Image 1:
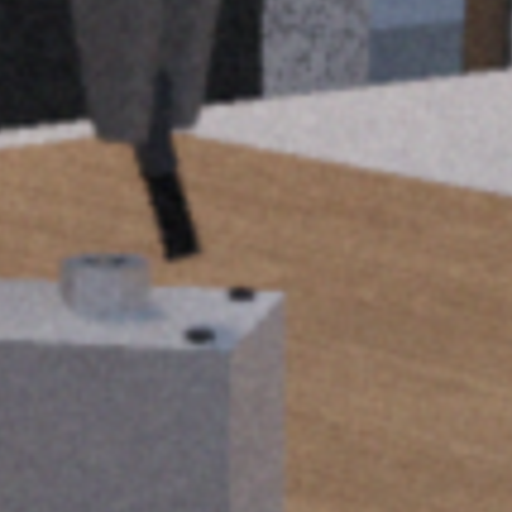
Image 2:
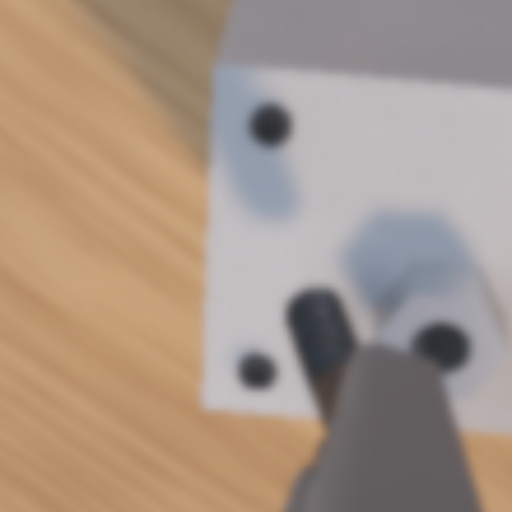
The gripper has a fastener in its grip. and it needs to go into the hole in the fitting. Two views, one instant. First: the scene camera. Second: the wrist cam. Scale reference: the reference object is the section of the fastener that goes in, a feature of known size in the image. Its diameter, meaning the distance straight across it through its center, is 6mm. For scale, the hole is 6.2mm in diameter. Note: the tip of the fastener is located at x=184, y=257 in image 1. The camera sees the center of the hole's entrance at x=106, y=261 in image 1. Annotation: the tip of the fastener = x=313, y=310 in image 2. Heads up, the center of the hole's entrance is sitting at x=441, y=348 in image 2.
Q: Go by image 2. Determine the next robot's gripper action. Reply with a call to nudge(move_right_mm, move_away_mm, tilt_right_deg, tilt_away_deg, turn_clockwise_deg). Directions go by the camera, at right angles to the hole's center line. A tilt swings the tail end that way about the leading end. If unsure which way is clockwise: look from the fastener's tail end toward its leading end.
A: nudge(12.2, 4.8, -16, -2, 0)
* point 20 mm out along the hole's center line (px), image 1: x=105, y=121
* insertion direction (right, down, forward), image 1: [0.00, 0.98, 0.22]
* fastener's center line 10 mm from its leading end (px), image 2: x=337, y=374
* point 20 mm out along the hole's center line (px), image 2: x=441, y=479
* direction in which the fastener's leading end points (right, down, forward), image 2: [-0.28, -0.54, 0.79]
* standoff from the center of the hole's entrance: 0.19 cm
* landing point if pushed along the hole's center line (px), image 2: x=314, y=298
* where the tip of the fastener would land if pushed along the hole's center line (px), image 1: x=184, y=271
